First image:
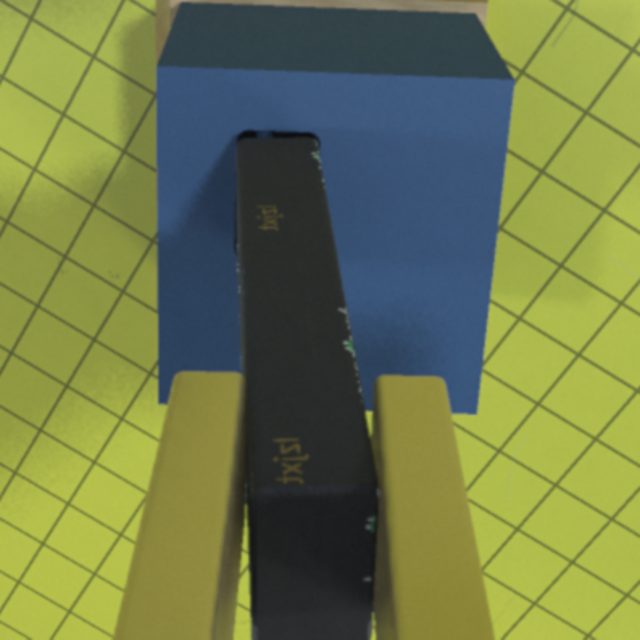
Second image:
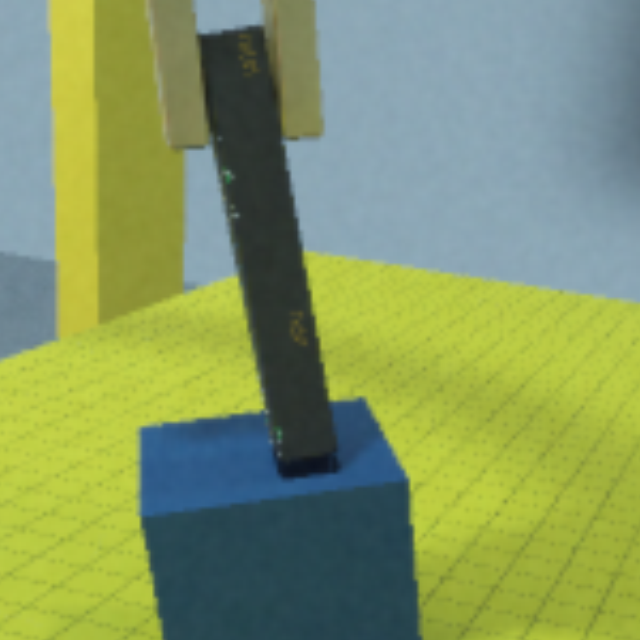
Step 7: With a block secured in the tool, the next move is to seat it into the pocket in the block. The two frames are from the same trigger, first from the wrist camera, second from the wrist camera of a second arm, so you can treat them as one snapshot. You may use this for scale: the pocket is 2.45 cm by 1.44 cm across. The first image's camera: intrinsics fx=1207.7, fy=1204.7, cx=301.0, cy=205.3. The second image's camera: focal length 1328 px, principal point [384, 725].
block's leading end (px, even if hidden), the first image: [276, 199]
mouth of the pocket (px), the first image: [276, 197]
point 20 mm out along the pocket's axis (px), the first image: [274, 244]
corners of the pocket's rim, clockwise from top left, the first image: [236, 129], [321, 132], [314, 261], [233, 259]
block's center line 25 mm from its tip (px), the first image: [284, 274]
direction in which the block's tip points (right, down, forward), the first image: [-0.06, -0.47, 0.88]
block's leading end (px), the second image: [304, 447]
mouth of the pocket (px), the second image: [305, 459]
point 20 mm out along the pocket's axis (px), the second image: [295, 375]
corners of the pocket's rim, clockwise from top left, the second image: [270, 447], [328, 439], [342, 472], [280, 480]
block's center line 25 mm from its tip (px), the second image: [283, 339]
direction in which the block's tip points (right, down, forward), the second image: [0.16, 0.89, 0.43]
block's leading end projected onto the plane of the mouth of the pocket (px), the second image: [305, 460]
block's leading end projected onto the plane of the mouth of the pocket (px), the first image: [276, 191]

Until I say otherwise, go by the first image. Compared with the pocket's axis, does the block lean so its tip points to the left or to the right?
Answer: left

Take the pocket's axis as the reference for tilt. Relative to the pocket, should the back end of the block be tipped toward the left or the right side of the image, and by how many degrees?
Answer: Toward the left side, 3.6 degrees

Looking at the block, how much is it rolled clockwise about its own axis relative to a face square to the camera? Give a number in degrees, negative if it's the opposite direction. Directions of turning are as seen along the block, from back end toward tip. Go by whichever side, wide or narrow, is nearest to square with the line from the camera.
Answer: 5.5

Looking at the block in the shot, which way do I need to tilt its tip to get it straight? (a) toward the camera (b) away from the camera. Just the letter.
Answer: b

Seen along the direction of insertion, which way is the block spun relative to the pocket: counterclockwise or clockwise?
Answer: It's spun counterclockwise.

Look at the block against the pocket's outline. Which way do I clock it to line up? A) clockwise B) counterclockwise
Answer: A

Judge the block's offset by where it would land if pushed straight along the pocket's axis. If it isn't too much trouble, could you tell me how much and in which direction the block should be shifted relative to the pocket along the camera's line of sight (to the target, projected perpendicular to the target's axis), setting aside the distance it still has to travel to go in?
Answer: 1.0 mm away from the camera

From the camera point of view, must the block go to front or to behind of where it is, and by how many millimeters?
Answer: To behind, 1.0 mm

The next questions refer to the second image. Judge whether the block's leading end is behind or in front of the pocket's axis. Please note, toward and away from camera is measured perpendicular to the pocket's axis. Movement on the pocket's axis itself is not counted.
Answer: in front

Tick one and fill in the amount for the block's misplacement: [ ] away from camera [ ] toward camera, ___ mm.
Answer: Toward camera, 1.0 mm
